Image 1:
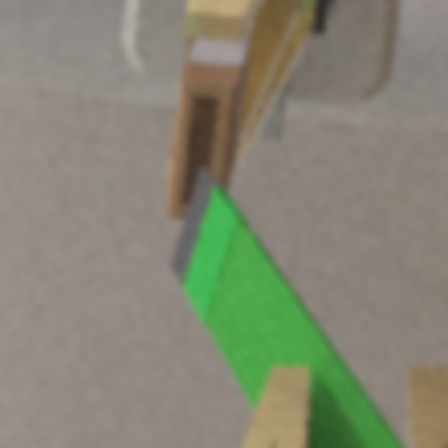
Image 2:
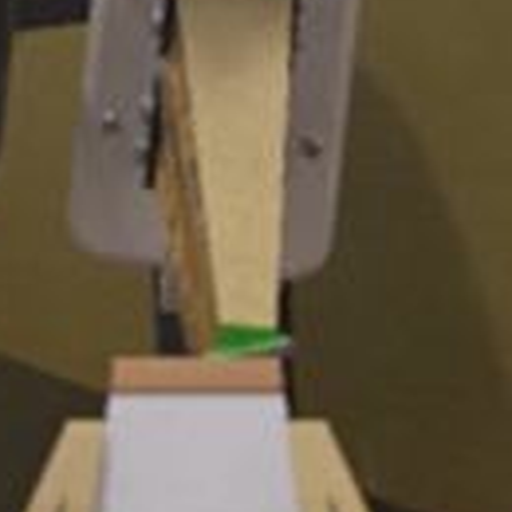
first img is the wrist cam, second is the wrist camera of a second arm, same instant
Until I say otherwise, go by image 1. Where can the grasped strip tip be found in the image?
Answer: [190, 216]

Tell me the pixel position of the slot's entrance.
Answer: [201, 151]

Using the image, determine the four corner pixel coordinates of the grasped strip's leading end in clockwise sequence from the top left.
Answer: [201, 167], [211, 168], [180, 266], [170, 265]

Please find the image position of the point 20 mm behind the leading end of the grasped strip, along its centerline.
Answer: [267, 337]

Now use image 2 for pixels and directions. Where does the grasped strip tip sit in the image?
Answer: [242, 359]

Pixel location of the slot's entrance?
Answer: [196, 389]

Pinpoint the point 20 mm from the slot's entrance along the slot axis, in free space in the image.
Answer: [196, 283]

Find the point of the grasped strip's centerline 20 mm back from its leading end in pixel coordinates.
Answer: [244, 353]

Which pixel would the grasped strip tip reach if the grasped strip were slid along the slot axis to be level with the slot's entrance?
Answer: [244, 390]

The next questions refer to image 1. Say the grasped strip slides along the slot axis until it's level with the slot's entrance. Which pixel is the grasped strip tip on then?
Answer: [197, 193]

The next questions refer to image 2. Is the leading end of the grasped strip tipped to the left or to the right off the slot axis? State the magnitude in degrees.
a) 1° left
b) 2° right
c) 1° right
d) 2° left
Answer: d

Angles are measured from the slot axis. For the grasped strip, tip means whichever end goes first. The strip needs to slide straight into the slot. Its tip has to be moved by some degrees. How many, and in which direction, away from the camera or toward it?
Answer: 25 degrees, away from the camera.

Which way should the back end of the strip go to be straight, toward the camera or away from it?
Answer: Toward the camera, by 25°.

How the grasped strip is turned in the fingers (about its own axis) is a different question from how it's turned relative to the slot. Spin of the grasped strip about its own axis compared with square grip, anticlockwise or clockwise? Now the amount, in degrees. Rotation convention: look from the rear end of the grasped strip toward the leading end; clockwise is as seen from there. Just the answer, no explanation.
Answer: 19° clockwise

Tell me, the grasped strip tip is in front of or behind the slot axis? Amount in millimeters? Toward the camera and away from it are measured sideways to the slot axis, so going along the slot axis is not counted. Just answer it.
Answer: 0.3 mm behind

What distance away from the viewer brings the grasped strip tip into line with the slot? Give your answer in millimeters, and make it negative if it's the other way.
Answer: -0.3

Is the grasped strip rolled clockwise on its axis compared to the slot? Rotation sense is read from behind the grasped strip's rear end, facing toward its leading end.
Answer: yes

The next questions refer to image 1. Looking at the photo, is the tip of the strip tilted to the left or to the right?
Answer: To the left.
